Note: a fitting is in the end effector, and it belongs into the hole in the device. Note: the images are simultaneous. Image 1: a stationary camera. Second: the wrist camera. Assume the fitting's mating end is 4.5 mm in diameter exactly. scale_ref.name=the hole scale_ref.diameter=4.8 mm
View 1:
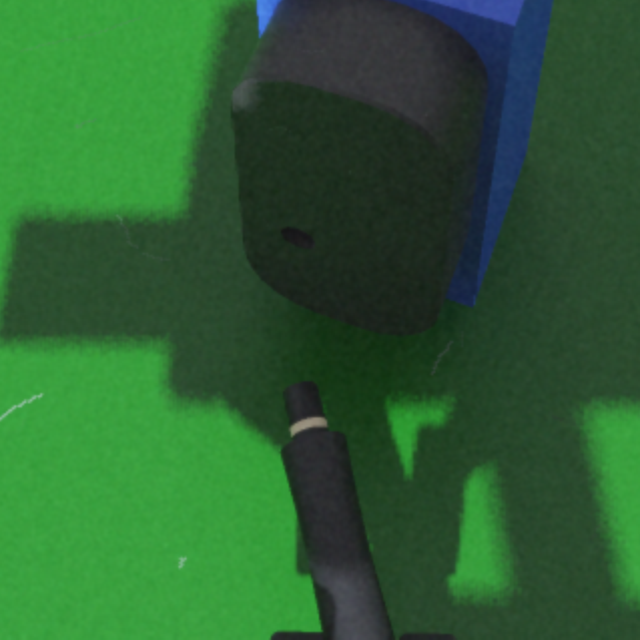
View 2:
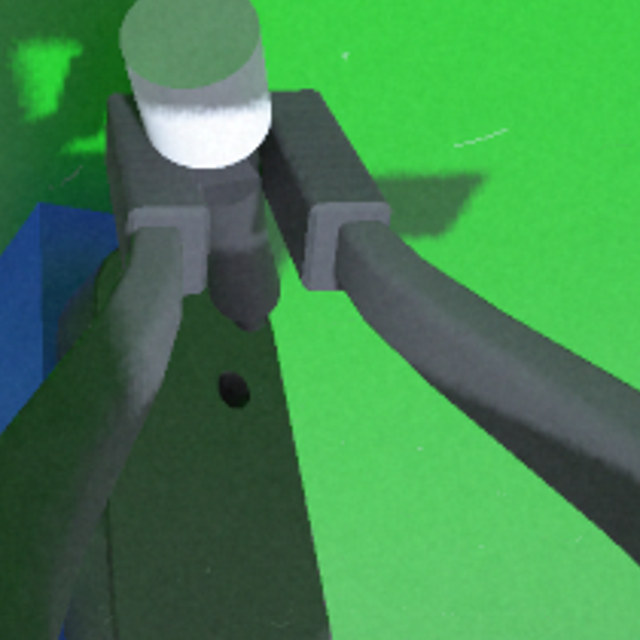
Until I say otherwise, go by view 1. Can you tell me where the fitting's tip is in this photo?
(299, 389)
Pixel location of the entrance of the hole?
(298, 238)
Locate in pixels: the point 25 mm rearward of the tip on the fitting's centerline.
(348, 597)
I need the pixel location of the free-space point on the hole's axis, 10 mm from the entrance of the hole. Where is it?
(269, 303)
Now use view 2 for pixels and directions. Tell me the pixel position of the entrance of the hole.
(233, 390)
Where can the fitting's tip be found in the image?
(250, 313)
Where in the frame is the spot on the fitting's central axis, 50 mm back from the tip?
(194, 57)
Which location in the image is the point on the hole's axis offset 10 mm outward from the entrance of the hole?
(271, 362)
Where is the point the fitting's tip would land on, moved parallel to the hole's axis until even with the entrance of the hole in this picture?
(181, 368)
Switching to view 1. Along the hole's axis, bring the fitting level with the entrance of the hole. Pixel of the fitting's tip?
(351, 263)
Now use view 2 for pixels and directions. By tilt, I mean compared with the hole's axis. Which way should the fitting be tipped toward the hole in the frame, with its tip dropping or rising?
rising
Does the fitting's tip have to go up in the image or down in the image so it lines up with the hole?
down
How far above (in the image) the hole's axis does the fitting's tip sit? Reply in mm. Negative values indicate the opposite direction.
+5.8
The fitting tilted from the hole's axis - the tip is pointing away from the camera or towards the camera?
away
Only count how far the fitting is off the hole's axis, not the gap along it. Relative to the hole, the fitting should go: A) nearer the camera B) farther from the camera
B
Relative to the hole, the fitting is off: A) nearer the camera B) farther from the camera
A
